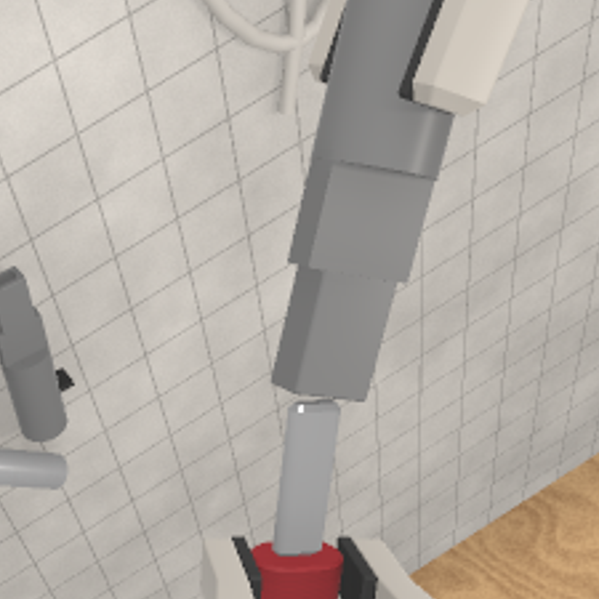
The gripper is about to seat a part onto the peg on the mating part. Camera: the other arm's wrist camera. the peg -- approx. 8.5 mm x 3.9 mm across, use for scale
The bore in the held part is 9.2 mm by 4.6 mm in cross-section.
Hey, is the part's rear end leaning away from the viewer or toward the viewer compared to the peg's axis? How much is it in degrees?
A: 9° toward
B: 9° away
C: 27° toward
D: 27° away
B
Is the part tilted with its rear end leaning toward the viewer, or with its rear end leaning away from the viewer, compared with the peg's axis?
Away
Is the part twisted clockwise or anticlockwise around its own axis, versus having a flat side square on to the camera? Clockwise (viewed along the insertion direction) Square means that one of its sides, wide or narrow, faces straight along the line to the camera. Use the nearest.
Anticlockwise
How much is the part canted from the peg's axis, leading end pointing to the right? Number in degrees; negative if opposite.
-7
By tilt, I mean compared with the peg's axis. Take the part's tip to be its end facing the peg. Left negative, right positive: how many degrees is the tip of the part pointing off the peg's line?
-7°
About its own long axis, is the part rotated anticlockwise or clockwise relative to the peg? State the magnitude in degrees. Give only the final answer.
Anticlockwise, 4°
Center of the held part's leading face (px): (317, 392)
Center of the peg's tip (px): (315, 402)
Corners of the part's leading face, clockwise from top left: (268, 382), (338, 390), (367, 402), (294, 394)
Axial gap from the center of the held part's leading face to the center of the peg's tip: 1.5 mm
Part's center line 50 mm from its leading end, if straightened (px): (362, 34)
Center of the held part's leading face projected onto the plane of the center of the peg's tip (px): (316, 402)
